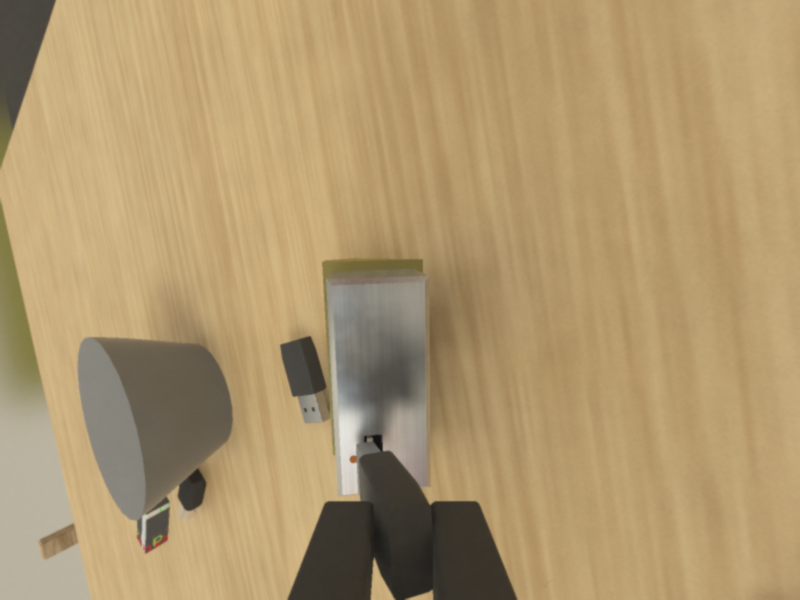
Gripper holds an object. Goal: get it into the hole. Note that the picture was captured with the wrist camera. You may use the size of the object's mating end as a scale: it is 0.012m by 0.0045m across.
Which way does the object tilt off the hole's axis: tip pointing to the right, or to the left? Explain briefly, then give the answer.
Tip at [365, 466]
30 mm back along its center line: [403, 534]
If it were straight, that would be at [371, 578]
The difference has a component of 35.2 px to the right
At about 6.04 px/mm, that's 35.2 / 6.04 = 5.8 mm
Its back end leans asin(5.8 / 30) = 11° that way, so its tip points to the left
Answer: left
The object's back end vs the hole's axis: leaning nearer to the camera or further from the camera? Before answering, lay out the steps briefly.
Tip at [365, 466]
30 mm back along its center line: [403, 534]
If it were straight, that would be at [371, 578]
The difference has a component of 32.8 px nearer to the camera
At about 5.21 px/mm, that's 32.8 / 5.21 = 6.3 mm
Its back end leans asin(6.3 / 30) = 12° that way, so its tip points further from the camera
Answer: nearer
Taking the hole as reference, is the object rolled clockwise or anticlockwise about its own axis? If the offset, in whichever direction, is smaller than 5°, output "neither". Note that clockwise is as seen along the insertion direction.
neither
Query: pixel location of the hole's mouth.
[373, 457]
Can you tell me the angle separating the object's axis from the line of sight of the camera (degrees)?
24
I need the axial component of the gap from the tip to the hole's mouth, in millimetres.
3.0
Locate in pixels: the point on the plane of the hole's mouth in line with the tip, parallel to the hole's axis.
[365, 459]
